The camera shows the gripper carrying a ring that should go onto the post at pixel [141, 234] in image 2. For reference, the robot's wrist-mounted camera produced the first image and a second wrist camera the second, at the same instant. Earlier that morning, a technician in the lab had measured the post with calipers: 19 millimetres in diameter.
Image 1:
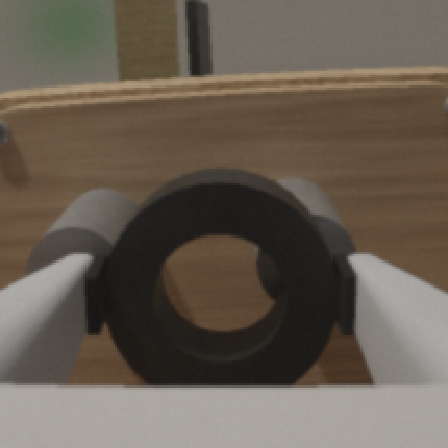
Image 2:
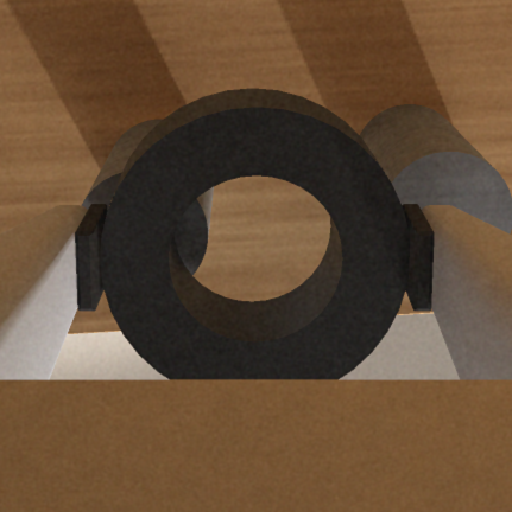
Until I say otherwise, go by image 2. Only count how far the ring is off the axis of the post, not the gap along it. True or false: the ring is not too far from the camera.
True
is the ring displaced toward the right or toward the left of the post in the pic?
toward the right
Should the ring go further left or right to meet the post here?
left
